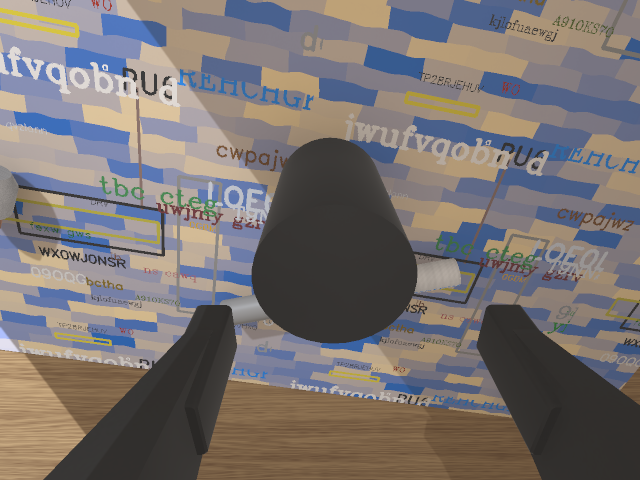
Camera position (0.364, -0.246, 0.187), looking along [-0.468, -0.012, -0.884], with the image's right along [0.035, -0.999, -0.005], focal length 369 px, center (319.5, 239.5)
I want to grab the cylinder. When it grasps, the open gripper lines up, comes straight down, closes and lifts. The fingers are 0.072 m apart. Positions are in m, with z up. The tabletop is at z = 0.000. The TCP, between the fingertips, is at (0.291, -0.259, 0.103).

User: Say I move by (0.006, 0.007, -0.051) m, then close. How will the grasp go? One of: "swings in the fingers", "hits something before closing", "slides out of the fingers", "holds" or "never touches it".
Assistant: holds

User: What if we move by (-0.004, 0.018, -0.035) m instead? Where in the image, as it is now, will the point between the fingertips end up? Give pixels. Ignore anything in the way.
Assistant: (300, 270)

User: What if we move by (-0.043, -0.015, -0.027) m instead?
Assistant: (378, 364)

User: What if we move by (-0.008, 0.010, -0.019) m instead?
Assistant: (323, 305)

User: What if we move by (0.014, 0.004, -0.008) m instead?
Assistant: (346, 273)

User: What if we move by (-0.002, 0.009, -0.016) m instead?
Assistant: (325, 297)

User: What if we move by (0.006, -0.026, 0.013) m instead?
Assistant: (466, 347)

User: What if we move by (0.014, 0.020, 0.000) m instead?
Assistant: (288, 285)

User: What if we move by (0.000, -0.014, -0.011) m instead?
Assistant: (398, 304)
